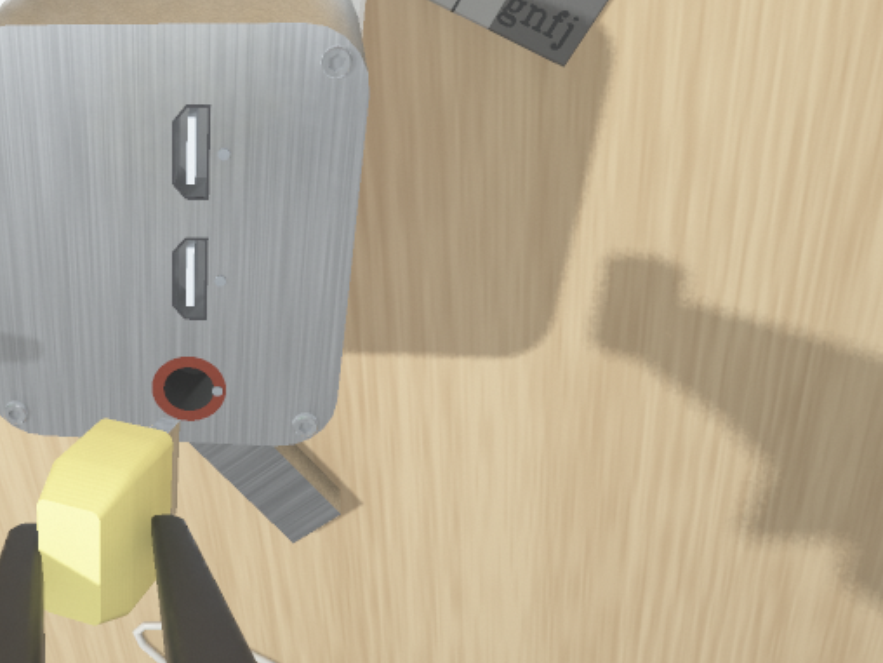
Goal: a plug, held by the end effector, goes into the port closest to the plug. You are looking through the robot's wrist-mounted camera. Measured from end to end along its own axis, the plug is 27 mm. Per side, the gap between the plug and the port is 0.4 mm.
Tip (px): [163, 463]
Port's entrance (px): [189, 279]
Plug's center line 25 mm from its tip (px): [78, 553]
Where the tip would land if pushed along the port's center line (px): [194, 280]
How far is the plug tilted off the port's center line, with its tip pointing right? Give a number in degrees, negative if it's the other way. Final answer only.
+19.1
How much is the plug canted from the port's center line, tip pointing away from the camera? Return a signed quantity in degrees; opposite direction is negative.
+4.1
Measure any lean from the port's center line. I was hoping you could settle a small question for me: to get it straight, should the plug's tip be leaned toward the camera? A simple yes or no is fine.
Yes
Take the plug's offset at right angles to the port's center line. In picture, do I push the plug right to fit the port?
No
